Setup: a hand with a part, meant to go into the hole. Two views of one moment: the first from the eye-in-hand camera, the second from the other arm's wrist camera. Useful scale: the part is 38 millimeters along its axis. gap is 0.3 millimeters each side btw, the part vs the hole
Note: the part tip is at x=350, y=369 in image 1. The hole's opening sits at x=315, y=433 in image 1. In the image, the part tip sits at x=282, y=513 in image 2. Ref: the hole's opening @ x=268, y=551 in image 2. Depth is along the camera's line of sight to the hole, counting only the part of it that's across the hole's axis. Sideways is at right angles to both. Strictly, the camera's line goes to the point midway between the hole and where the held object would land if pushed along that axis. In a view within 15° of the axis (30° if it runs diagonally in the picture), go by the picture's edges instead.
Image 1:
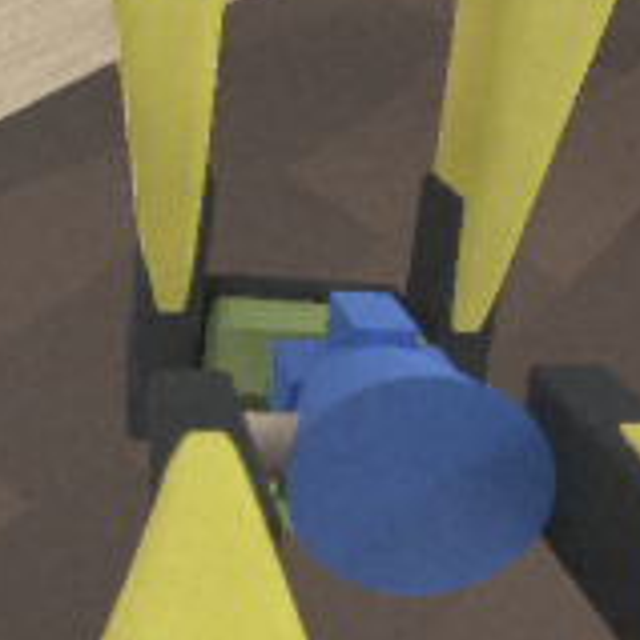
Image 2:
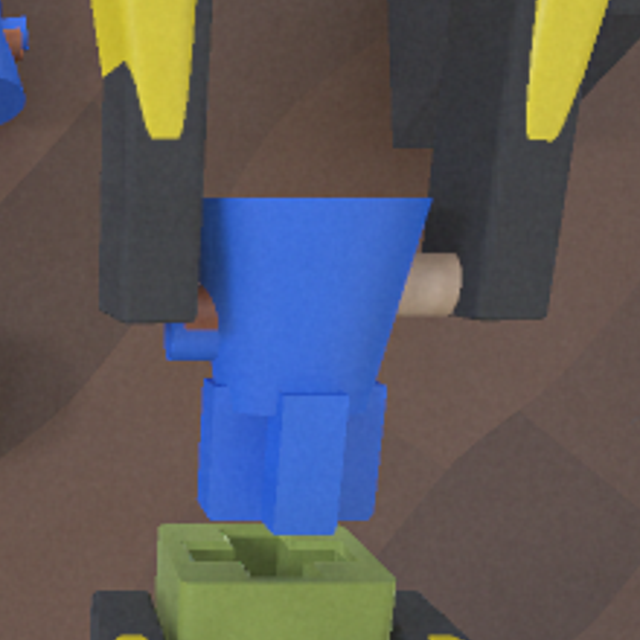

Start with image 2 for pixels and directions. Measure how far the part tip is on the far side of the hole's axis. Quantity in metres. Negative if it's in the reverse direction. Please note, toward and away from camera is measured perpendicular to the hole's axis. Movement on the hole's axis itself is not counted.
-0.0125
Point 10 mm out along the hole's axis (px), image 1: x=328, y=461
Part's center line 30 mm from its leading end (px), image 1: x=402, y=457
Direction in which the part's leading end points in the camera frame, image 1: [-0.03, -0.29, 0.96]
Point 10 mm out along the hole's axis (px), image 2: x=273, y=483
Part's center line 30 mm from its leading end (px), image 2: x=301, y=273
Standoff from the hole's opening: 0.0091 m
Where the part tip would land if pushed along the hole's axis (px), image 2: x=277, y=579
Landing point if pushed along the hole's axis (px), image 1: x=337, y=347
